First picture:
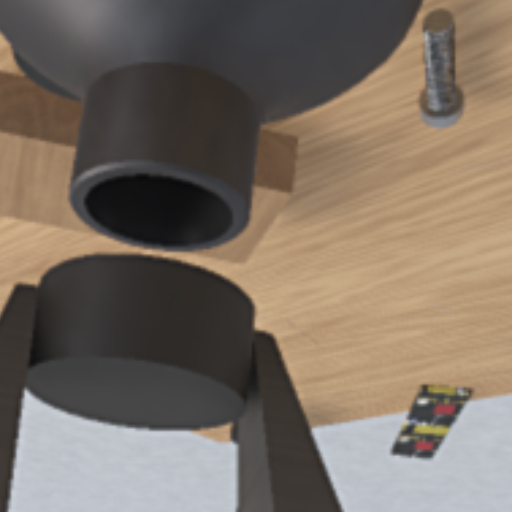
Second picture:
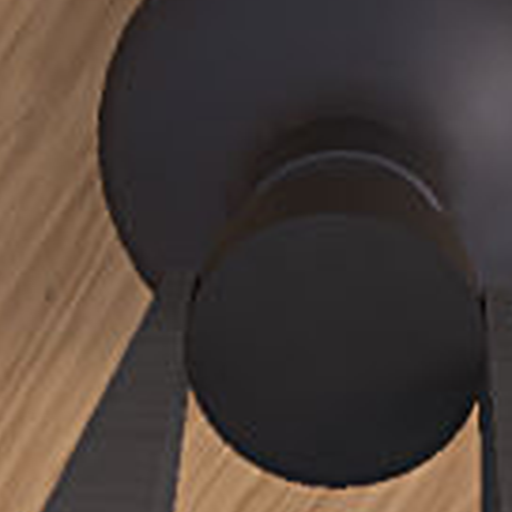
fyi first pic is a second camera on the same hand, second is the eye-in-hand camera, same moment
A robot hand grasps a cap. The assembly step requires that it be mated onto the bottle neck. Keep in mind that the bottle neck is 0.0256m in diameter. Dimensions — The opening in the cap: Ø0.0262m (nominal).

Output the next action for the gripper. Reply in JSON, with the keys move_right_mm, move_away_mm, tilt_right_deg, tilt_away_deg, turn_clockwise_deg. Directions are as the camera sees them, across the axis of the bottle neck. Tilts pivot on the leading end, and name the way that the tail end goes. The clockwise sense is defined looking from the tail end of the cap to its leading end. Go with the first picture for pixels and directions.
{"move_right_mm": -0.1, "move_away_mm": 0.0, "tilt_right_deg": 0, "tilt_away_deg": 0, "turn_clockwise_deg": 0}

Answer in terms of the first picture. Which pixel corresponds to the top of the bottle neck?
(158, 212)

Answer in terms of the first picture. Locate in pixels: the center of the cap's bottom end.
(147, 300)

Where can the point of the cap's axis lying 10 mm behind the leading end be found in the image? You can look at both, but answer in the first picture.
(137, 369)

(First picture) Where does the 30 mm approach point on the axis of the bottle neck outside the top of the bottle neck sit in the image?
(130, 417)

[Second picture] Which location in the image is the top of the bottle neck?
(342, 259)

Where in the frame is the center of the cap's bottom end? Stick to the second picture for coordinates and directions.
(339, 303)

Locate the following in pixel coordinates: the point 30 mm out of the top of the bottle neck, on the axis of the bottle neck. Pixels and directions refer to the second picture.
(336, 368)

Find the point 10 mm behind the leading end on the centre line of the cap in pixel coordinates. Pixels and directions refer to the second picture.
(337, 341)

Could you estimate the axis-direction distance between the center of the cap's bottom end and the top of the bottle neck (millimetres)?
13.4

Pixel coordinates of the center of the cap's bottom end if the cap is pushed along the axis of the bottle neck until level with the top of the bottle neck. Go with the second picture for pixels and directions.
(341, 259)

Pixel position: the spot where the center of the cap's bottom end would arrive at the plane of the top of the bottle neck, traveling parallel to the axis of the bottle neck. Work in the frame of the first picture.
(159, 212)
